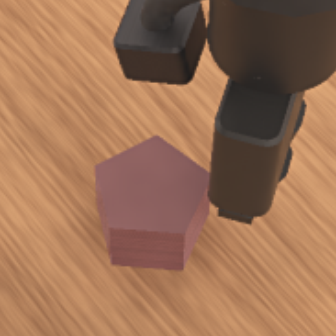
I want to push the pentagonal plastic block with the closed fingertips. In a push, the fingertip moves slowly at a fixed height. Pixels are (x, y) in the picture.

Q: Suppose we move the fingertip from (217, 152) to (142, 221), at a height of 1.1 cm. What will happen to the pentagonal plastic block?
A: It slides along with almost no turn.
